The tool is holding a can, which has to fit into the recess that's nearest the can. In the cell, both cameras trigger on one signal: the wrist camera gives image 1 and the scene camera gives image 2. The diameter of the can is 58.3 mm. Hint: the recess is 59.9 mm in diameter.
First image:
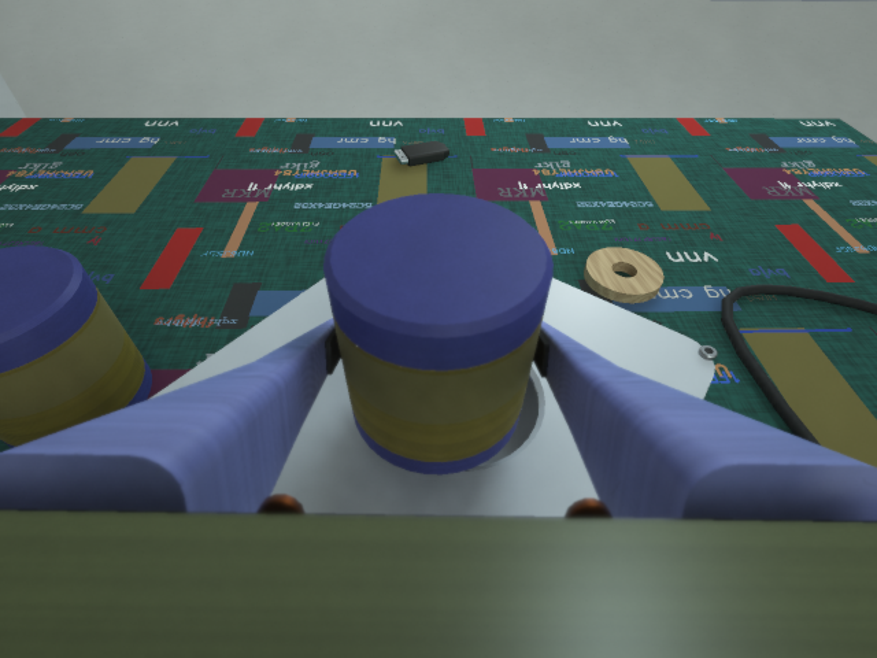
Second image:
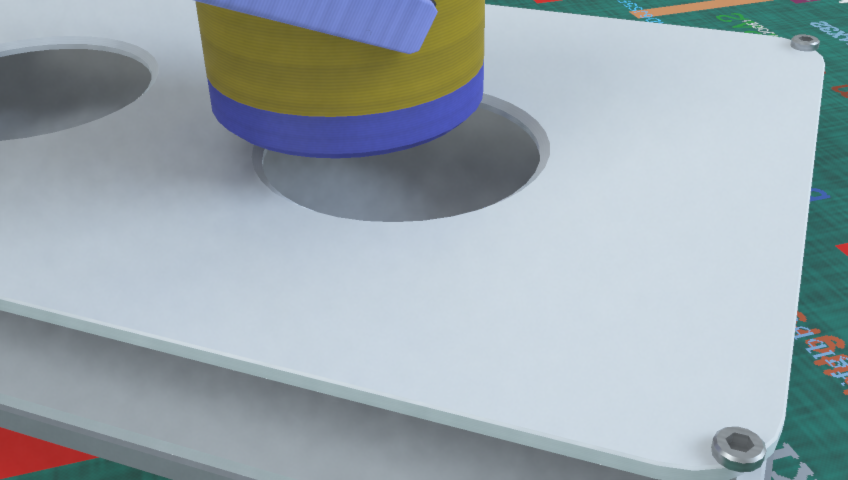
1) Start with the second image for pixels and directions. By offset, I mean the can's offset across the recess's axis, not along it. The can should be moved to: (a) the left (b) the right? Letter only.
b

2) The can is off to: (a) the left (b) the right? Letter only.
a

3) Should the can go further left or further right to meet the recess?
right

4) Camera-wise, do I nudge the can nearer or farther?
nearer

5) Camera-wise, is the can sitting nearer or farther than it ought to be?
farther
